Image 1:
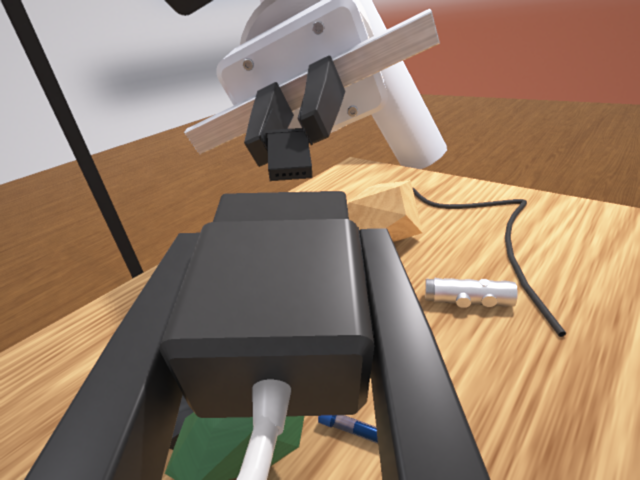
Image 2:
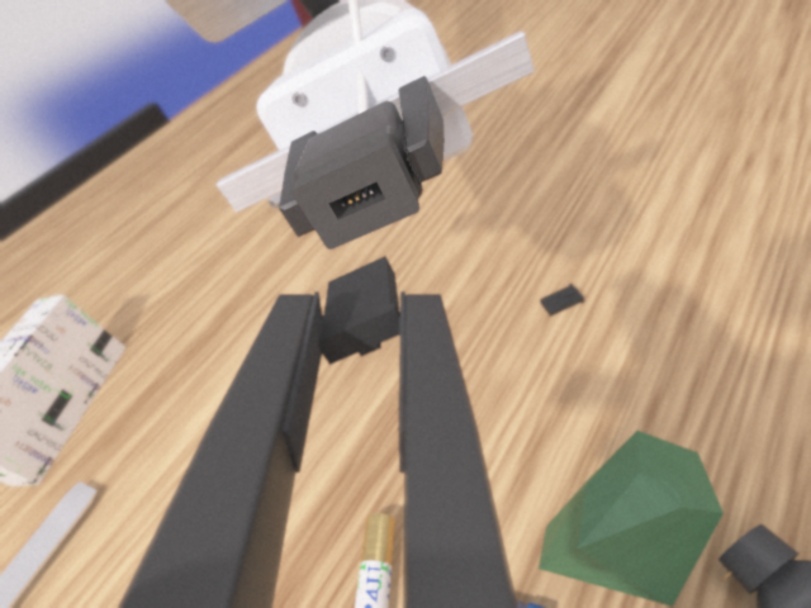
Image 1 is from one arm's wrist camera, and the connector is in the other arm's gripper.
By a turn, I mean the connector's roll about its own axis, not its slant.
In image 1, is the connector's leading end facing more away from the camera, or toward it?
Toward

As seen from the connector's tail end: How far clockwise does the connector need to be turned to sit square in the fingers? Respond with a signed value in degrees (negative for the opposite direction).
24
